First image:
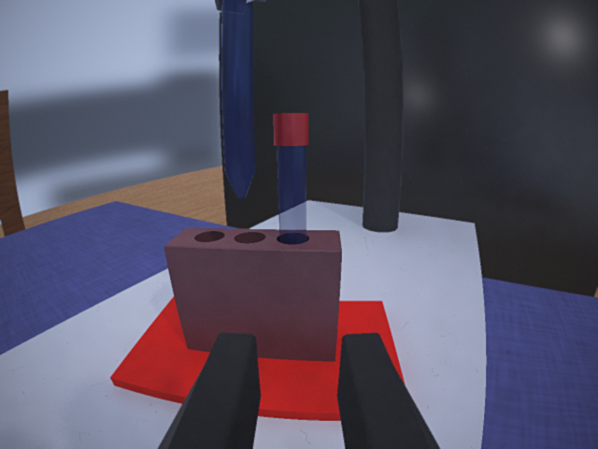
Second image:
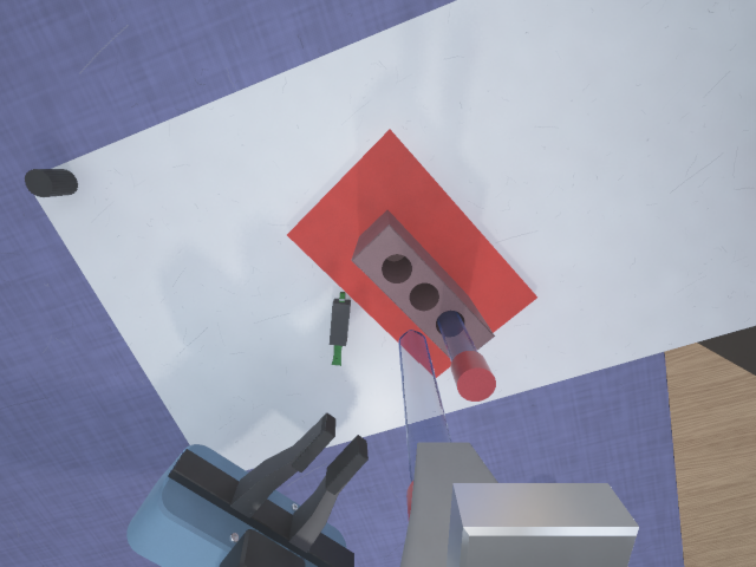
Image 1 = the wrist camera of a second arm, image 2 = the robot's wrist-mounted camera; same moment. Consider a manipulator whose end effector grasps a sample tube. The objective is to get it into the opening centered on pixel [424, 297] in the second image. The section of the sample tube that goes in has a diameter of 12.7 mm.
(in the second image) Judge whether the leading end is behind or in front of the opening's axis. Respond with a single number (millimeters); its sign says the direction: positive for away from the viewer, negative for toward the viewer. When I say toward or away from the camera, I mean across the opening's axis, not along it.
7.2
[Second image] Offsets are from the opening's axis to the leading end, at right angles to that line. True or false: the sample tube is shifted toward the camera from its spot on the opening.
False
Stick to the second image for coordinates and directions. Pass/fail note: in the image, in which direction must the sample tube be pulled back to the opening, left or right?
Right
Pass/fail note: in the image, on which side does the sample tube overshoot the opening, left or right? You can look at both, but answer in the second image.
Left
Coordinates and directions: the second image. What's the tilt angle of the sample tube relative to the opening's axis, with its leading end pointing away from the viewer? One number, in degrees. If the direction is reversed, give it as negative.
0
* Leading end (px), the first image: (241,197)
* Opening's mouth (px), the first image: (249,237)
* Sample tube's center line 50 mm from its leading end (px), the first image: (237,78)
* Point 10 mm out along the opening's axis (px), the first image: (248,217)
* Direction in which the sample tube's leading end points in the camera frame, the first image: [0.01, 0.95, 0.32]
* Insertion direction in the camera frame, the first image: [0.01, 0.95, 0.32]
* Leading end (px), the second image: (410,332)
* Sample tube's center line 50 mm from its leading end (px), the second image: (421,395)
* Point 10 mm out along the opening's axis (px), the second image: (426,304)
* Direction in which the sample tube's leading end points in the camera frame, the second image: [0.01, -0.31, 0.95]
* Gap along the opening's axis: 22.9 mm
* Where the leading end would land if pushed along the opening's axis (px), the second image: (407,313)
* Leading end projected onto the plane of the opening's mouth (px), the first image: (245,247)
